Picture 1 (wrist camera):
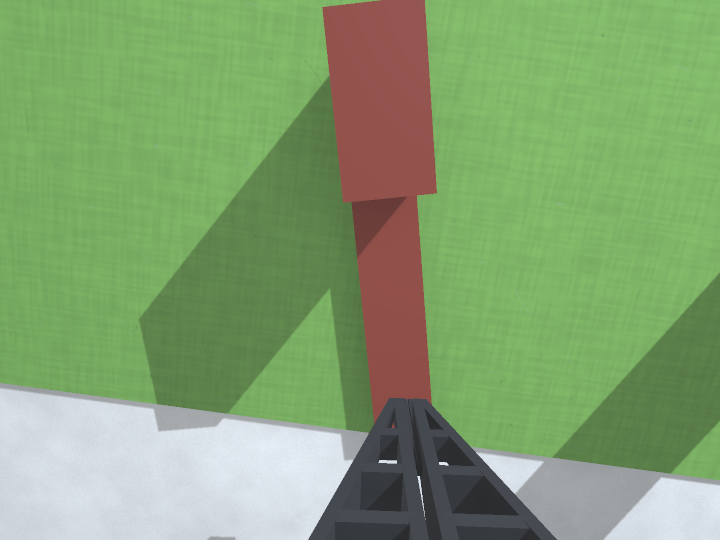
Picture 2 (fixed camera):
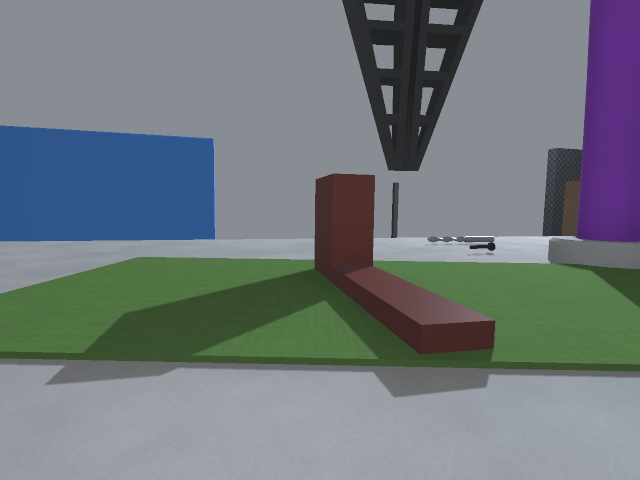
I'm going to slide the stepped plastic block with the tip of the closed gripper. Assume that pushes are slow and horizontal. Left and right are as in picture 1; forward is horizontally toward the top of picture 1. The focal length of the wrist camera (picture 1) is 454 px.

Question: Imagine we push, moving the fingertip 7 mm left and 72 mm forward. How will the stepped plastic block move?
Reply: It slides along with almost no turn.
